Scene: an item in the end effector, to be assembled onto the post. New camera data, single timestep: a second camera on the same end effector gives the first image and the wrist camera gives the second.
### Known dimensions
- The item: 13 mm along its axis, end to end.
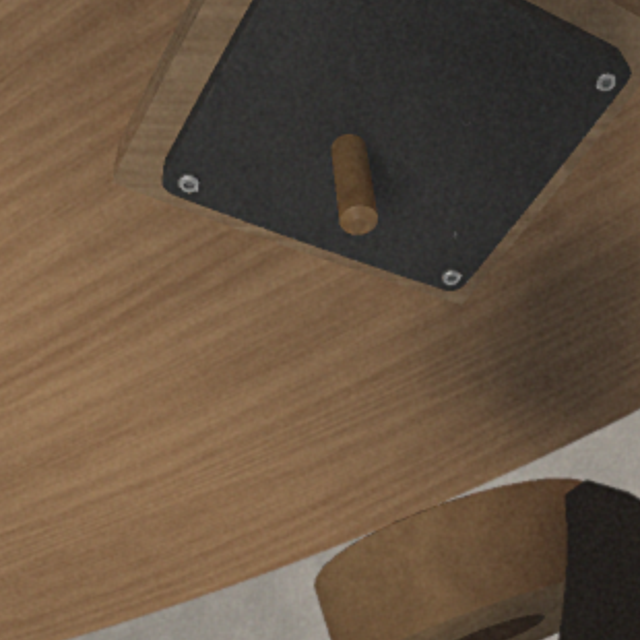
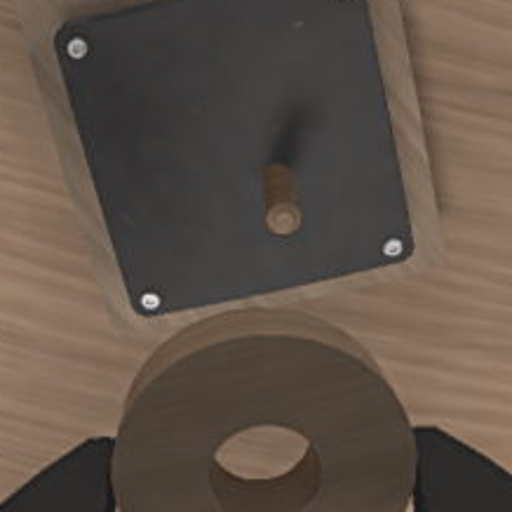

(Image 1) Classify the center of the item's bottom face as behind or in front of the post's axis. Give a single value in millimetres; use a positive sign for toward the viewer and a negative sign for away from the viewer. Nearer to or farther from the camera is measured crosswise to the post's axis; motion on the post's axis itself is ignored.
6
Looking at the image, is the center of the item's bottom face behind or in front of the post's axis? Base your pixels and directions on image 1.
In front
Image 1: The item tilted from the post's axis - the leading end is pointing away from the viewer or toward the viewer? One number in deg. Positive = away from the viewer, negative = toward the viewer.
-12
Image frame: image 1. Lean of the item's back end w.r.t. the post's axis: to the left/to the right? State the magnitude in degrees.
9° right
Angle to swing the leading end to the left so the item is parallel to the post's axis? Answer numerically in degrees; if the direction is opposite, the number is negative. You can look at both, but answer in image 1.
-9
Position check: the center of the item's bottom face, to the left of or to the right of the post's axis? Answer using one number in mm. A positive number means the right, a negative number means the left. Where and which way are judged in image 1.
6
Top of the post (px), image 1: (359, 226)
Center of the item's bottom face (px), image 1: (457, 545)
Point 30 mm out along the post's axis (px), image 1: (377, 345)
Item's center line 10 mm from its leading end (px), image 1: (483, 612)
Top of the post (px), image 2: (284, 221)
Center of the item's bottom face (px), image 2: (259, 435)
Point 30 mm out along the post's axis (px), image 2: (295, 290)
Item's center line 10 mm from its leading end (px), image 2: (264, 464)
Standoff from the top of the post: 73 mm
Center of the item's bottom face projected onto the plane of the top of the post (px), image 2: (244, 223)
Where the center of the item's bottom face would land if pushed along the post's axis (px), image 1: (389, 198)
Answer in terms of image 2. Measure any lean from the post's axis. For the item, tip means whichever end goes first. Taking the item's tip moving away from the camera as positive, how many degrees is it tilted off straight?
15°
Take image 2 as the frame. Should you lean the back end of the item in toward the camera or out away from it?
away
